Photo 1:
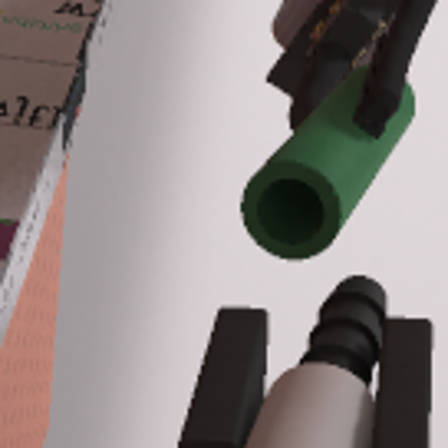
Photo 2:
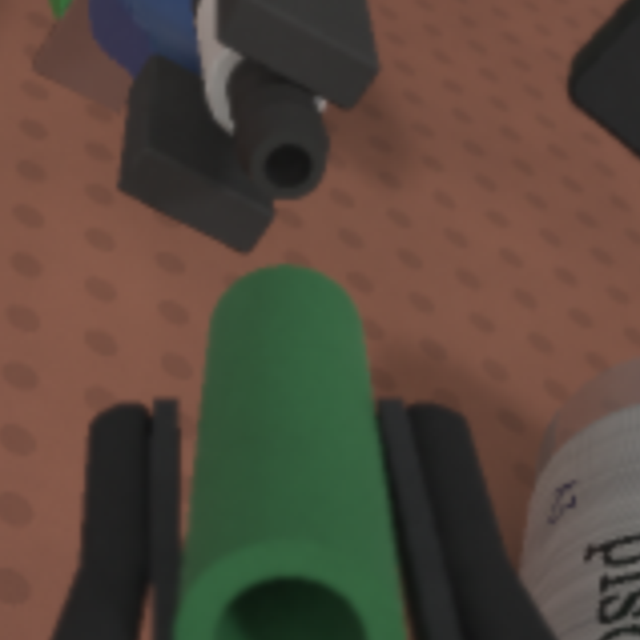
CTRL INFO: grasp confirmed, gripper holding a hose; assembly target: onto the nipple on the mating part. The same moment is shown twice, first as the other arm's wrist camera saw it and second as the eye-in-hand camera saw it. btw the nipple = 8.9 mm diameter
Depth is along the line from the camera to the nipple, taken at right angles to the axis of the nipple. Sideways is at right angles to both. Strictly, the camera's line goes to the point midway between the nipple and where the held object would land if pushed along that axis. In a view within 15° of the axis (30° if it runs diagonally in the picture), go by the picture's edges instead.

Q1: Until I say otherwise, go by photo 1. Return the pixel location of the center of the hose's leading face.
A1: (290, 211)
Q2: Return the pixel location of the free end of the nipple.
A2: (360, 299)
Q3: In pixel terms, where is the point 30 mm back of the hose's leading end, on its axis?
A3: (347, 139)
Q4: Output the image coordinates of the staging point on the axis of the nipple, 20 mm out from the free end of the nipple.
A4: (388, 217)
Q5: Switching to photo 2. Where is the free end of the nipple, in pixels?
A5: (288, 166)
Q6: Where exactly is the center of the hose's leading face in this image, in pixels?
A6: (285, 336)
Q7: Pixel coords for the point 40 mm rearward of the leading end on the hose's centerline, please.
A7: (288, 561)
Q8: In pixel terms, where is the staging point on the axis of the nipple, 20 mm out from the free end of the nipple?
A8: (312, 261)
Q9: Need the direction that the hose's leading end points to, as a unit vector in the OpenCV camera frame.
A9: [0.07, -0.24, 0.97]
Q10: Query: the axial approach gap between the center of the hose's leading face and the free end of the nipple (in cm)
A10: 0.86 cm
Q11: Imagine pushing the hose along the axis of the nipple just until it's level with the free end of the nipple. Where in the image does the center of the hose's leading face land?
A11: (276, 293)
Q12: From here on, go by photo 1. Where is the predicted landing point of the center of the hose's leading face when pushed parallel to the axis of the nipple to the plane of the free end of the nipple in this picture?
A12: (273, 246)
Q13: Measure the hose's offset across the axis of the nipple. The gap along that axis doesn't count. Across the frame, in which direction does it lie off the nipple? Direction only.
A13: left
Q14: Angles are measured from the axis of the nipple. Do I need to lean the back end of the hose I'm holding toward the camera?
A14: Yes.
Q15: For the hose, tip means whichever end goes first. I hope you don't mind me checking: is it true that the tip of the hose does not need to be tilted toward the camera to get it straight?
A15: Yes
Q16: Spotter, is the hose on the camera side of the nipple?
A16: Yes
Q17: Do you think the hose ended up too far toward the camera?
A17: Yes
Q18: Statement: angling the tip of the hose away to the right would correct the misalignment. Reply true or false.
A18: true
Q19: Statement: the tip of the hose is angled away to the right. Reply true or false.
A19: false
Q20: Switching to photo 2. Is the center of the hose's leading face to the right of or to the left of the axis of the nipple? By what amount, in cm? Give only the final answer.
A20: left, 0.37 cm
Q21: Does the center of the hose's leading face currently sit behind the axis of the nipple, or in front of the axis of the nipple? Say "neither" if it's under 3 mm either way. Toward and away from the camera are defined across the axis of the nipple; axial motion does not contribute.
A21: behind
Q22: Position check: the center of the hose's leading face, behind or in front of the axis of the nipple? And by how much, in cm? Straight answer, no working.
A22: behind, 1.25 cm
